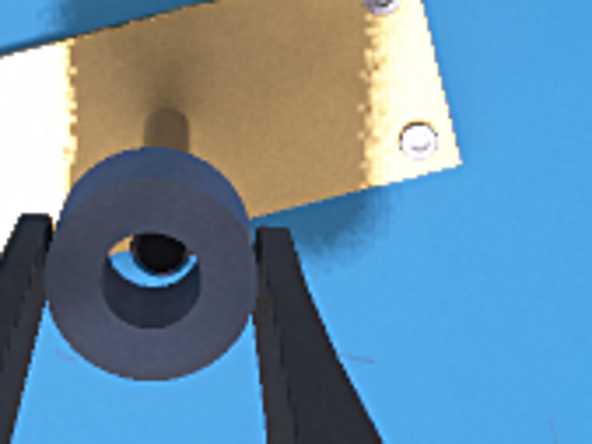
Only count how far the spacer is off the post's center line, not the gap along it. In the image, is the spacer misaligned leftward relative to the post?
Yes
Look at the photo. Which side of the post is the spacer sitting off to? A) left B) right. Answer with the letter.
A
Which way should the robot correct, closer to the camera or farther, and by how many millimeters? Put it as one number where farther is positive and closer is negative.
+1.0 mm
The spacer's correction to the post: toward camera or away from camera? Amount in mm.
Away from camera, 1.0 mm.
